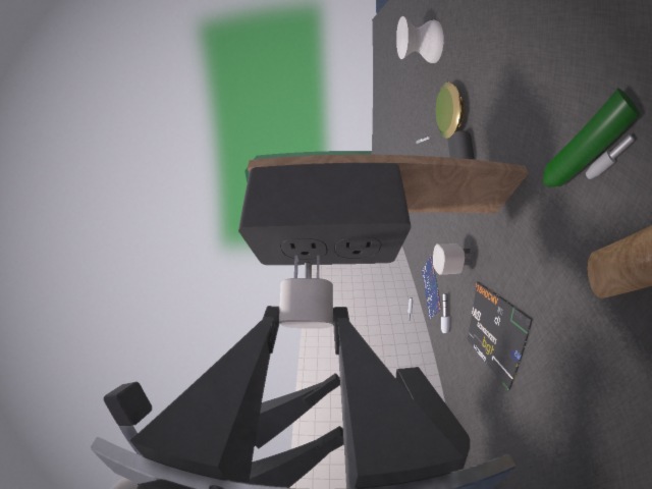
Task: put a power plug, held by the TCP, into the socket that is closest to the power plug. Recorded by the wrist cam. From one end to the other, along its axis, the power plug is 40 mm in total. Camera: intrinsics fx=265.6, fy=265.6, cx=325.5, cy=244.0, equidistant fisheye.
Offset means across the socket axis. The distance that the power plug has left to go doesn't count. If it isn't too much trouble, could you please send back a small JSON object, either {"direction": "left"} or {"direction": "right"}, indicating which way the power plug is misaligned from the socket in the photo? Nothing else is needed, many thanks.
{"direction": "right"}

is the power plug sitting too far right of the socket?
yes
